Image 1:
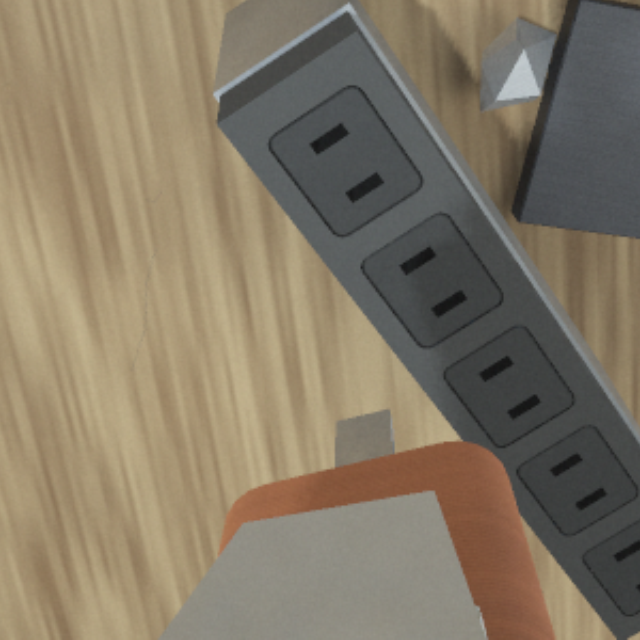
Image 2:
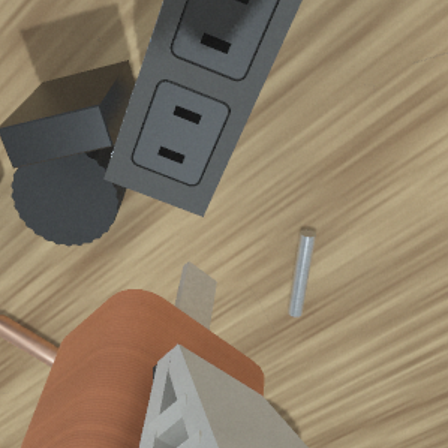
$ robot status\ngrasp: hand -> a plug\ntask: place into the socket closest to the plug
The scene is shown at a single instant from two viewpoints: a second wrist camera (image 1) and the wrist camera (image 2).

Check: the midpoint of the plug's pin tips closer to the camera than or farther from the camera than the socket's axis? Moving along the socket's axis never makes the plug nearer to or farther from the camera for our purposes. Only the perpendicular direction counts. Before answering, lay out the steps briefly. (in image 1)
Image 1: tip at x=377, y=467, socket at x=347, y=163
Image 2: tip at x=177, y=290, socket at x=179, y=135
Let g be the gap along the axis, d the offset away from image 1's camera, and s the offset to the right in image 1
s ≈ -4.9 mm
In image 1 it looks 35.2 mm out along the axis: 0.38 g + 0.92 d + 0.03 s = 35.2
In image 2 it looks 25.8 mm out along the axis: 0.36 g - 0.82 d - 0.45 s = 25.8
Solving: g = 78.9 mm, d = 5.8 mm
=> farther
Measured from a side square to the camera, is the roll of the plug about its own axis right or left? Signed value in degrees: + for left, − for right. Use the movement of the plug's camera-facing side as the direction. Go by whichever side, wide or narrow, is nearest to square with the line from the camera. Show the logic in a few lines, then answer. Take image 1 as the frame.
Across its tip, its midline runs from x=350, y=473 to x=403, y=460
Square to the camera, that would run from x=350, y=468 to x=404, y=465
So it's rolled about 11° left
=> +11
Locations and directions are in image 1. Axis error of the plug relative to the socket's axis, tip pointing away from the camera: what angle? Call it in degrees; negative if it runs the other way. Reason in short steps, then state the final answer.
If it were straight, the plug would be seen about 41° from end-on
It's seen about 33° from end-on
Its back end leans 41 - 33 = 8° closer to the camera, so its tip points farther from the camera
=> +8
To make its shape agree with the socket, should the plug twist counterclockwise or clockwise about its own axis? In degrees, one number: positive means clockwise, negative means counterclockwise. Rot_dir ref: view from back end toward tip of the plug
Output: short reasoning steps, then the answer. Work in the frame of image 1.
Across its tip, its midline runs from x=350, y=473 to x=403, y=460
Matched to the socket, that would run from x=354, y=480 to x=399, y=453
So it's rolled about 20° clockwise
=> -20
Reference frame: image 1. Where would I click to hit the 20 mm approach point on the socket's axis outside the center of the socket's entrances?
x=357, y=205
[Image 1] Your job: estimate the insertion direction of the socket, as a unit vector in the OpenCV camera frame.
[-0.12, -0.33, 0.94]
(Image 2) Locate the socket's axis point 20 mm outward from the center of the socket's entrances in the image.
x=171, y=163
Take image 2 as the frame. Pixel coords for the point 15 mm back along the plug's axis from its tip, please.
x=162, y=354
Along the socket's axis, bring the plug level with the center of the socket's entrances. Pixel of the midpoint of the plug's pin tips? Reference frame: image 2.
x=205, y=133
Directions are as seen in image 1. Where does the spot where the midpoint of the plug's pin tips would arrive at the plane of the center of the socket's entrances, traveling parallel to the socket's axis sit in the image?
x=328, y=194
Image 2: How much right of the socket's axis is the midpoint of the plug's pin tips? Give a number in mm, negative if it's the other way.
+7.1
